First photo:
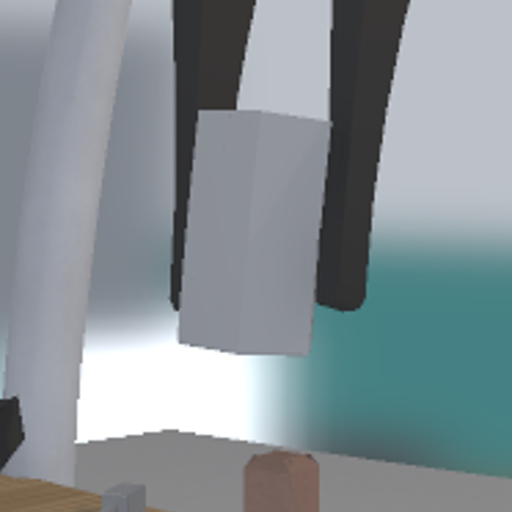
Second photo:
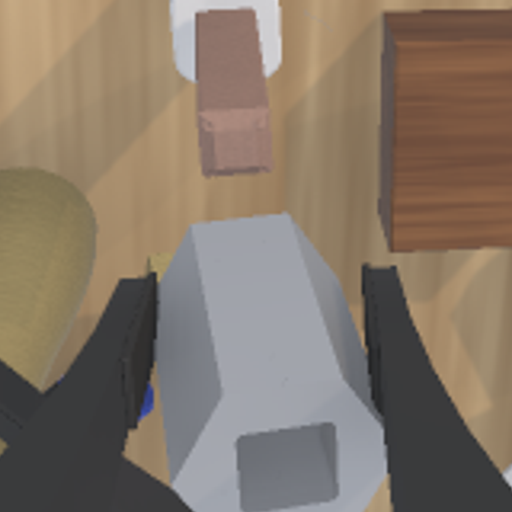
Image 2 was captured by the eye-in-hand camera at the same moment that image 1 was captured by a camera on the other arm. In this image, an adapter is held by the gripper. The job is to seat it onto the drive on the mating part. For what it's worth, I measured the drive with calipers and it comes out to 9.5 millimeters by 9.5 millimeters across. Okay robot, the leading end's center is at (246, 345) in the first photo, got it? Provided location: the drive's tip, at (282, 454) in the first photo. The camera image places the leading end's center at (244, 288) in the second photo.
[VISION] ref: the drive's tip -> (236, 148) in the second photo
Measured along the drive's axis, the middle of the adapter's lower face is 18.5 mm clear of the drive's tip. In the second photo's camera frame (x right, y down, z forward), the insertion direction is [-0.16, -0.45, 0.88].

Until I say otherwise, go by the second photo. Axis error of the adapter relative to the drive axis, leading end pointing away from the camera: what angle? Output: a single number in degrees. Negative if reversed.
-1
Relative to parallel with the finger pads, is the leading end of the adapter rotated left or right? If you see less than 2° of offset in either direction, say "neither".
left
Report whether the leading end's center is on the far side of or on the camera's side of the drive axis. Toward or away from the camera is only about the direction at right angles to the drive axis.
far side
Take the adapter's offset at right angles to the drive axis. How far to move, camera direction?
10.3 mm toward the camera.
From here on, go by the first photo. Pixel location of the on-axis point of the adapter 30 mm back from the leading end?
(264, 151)
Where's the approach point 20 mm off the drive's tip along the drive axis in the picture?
(284, 333)
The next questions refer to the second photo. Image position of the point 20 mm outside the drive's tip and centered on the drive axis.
(241, 219)
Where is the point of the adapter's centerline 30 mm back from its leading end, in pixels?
(280, 438)
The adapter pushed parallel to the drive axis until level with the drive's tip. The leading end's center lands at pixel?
(239, 218)
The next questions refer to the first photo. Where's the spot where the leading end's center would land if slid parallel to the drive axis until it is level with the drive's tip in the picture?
(244, 463)
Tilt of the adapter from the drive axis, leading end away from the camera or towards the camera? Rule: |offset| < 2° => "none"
away
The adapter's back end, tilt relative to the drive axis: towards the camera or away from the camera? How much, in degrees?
towards, 3°
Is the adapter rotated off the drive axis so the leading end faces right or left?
left
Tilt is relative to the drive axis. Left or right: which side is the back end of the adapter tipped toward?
Right
